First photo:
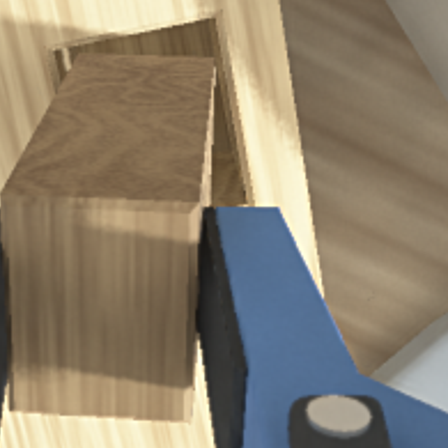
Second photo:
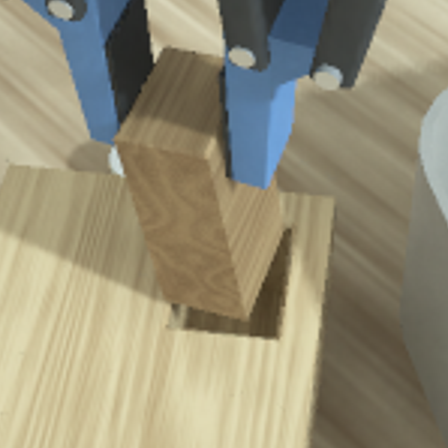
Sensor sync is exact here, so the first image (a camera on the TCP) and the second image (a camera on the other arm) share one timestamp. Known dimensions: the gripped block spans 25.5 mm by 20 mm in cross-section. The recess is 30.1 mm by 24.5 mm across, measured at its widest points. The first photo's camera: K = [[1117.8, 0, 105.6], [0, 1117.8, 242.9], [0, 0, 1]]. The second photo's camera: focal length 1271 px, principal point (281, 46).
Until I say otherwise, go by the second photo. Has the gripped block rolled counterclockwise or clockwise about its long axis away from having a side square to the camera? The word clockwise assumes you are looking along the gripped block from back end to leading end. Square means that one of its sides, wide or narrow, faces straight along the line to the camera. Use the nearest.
clockwise

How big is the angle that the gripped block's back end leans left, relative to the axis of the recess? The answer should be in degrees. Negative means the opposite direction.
6

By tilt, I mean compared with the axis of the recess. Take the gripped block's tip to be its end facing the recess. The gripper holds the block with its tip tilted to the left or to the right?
The tip is tilted to the right.

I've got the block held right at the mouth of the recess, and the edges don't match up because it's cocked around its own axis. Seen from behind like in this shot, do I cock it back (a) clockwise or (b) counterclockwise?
b

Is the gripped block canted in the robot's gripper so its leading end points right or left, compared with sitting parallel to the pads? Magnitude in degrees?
right, 7°

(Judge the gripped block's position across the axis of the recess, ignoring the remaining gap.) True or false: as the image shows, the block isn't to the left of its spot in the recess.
False
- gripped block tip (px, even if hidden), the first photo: (145, 137)
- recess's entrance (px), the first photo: (153, 131)
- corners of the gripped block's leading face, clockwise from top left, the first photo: (85, 58), (209, 61), (203, 212), (86, 207)
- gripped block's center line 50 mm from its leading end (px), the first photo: (107, 279)
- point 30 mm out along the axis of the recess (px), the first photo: (159, 198)
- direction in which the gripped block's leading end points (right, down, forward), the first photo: [0.12, -0.40, 0.91]
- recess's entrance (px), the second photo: (231, 273)
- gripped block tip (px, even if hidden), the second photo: (226, 266)
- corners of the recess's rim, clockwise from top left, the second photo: (190, 215), (292, 225), (275, 336), (166, 324)
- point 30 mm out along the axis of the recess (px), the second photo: (227, 195)
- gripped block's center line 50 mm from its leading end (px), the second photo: (191, 126)
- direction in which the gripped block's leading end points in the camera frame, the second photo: [0.11, 0.69, 0.72]
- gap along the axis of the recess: 2.5 mm
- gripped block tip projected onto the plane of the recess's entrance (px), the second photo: (226, 272)
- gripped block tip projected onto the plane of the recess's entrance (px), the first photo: (145, 132)

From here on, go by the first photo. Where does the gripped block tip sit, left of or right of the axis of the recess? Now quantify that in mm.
left, 1.2 mm

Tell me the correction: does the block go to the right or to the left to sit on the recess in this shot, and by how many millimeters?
To the right, 1.2 millimeters

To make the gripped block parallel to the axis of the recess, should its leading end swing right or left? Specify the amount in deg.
left, 6°

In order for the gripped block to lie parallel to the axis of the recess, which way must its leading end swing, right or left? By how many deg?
left, 6°
